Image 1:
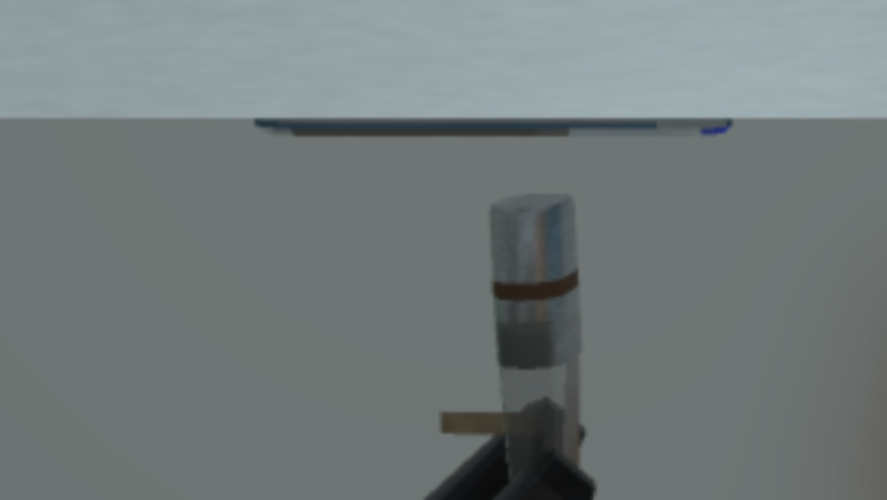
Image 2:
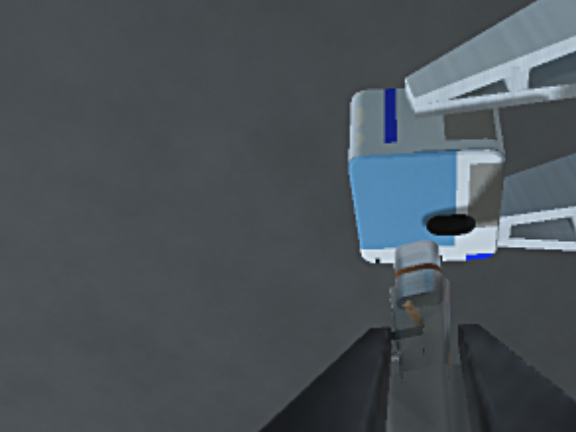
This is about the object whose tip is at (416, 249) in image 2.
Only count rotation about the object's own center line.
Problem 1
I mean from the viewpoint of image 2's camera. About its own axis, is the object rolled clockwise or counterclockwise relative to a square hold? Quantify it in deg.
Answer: 17 degrees counterclockwise
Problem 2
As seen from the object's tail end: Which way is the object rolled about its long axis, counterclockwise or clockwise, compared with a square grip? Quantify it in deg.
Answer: 17 degrees counterclockwise
